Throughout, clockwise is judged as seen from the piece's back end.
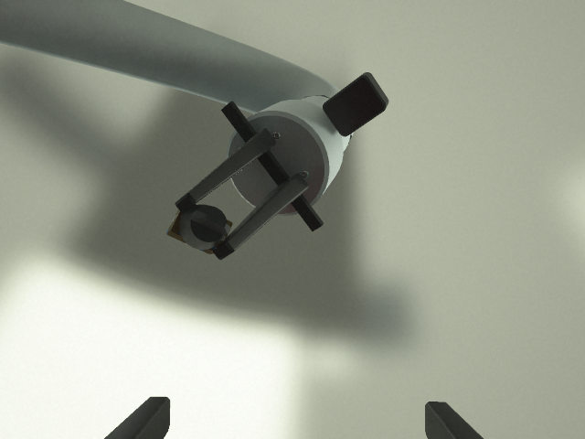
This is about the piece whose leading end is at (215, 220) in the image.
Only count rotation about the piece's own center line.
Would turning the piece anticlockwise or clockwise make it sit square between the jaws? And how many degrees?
26 degrees anticlockwise
